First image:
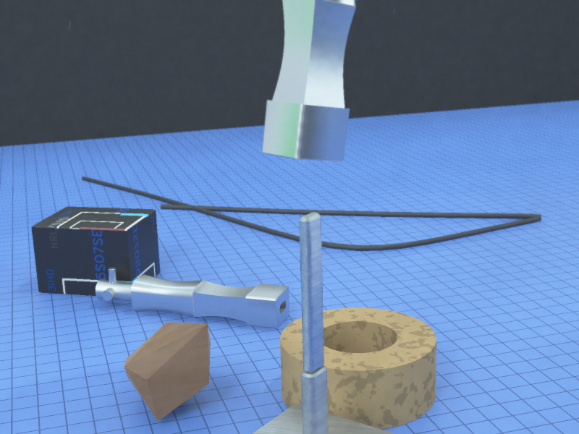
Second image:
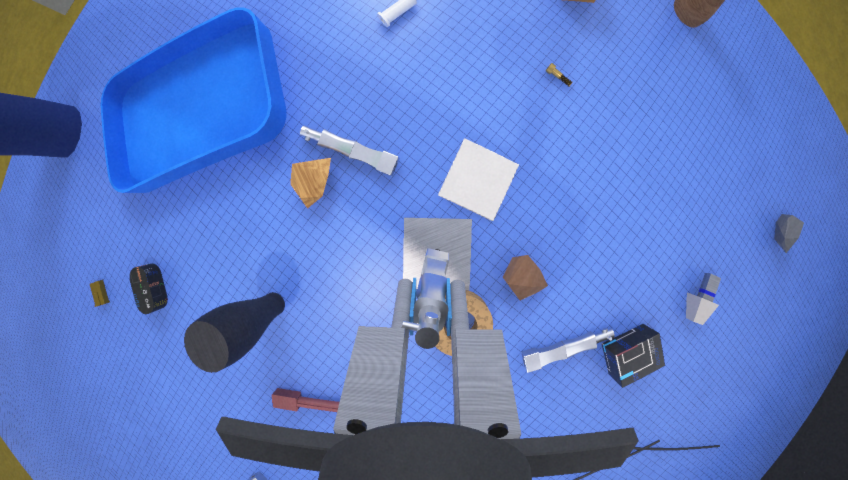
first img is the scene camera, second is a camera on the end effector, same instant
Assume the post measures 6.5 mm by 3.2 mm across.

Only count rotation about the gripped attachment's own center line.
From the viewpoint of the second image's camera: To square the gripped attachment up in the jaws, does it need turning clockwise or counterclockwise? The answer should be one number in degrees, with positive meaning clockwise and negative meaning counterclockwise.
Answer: -12
